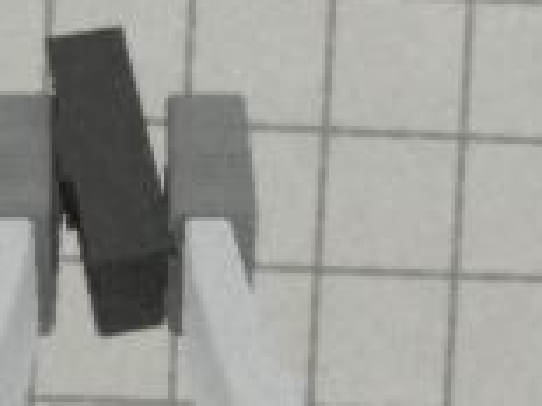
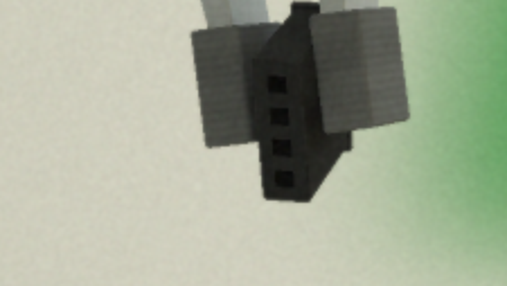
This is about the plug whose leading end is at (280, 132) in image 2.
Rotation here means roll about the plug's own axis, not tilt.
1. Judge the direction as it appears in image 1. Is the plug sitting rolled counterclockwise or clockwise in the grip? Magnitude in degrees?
12° counterclockwise
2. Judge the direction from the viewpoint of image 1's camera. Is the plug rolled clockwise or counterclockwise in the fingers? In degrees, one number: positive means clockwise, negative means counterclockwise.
-12
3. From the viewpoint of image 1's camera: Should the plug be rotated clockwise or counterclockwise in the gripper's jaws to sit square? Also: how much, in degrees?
12° clockwise
